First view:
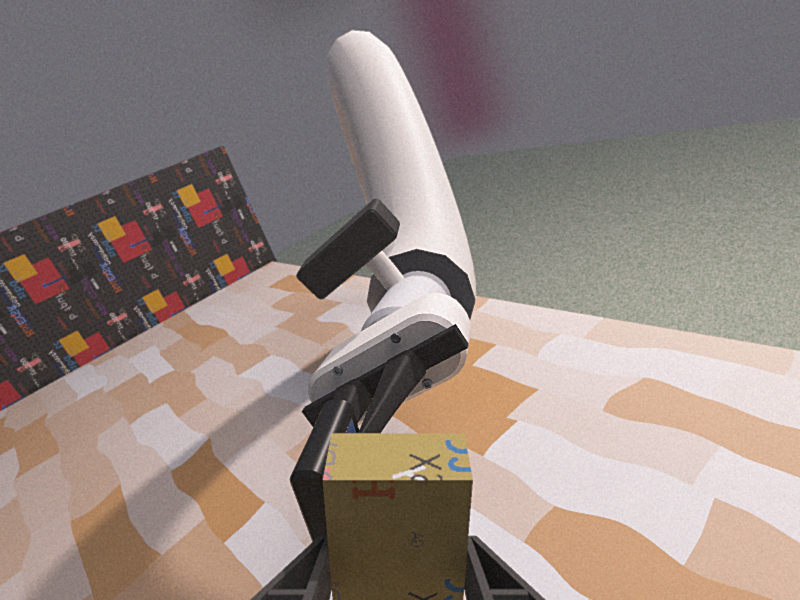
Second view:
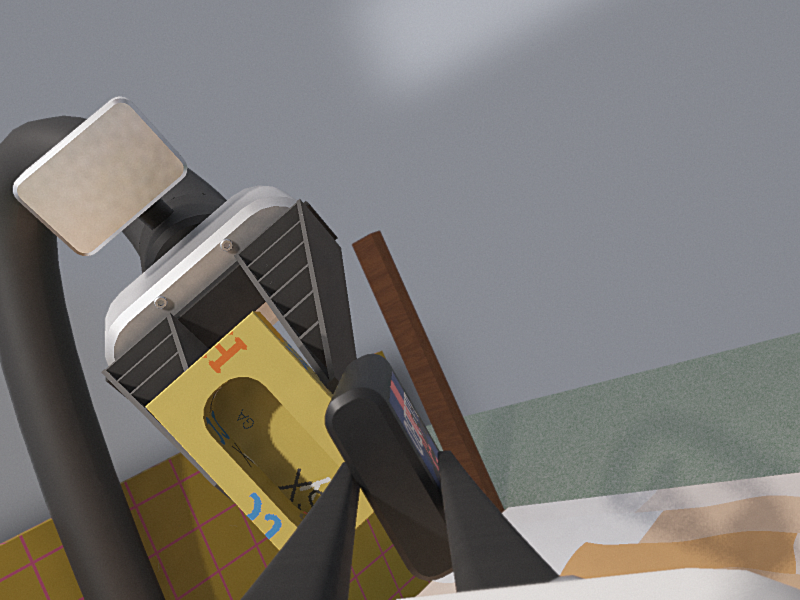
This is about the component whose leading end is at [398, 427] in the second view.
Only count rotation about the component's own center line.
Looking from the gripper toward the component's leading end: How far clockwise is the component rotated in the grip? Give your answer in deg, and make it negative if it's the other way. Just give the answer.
-23
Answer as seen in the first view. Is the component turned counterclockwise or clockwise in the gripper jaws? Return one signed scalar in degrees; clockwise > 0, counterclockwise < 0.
23
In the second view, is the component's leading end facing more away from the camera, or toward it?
away
